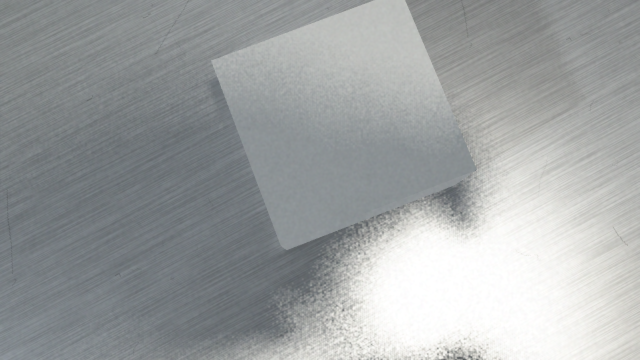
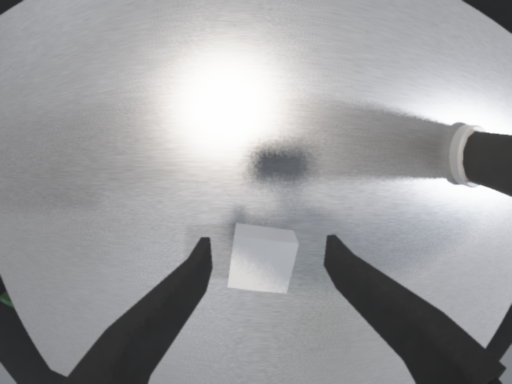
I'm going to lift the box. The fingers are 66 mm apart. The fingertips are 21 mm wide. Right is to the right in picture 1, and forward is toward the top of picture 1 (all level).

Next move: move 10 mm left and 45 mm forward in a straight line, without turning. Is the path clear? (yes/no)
yes
